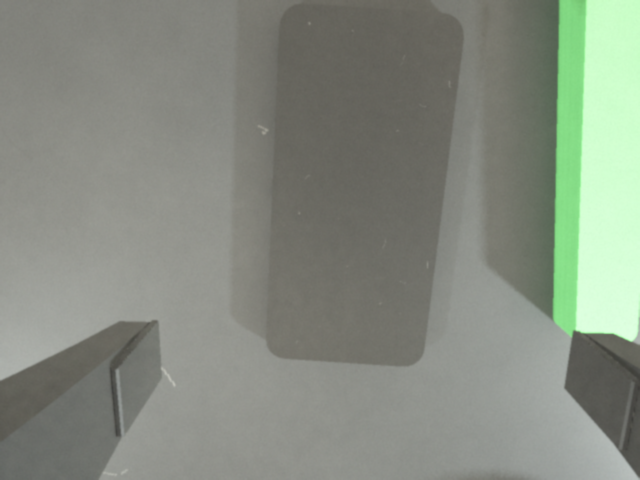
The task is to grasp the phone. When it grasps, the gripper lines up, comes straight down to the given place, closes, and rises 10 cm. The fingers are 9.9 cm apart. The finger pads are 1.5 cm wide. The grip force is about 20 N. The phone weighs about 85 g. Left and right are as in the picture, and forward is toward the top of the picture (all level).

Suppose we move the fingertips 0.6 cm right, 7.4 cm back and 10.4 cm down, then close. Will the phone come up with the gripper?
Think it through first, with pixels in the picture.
Open fingertips: (255, 391) and (458, 396)
Their height above the table: 0.7 cm
Way in: clear.
Between the pads: nothing. They close 0.9 cm to the side of it.
Answer: No.

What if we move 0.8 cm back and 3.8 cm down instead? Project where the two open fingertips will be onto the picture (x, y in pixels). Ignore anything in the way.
(202, 319) and (507, 326)

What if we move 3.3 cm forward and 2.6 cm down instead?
(182, 200) and (536, 207)

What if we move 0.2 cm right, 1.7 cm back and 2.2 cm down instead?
(196, 366) and (531, 375)

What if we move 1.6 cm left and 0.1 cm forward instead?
(94, 343) and (500, 353)

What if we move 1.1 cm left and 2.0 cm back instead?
(123, 420) and (513, 430)

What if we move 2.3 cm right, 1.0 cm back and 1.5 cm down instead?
(264, 356) and (621, 365)

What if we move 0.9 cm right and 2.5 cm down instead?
(218, 310) and (556, 318)

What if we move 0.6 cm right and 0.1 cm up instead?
(183, 350) and (593, 360)
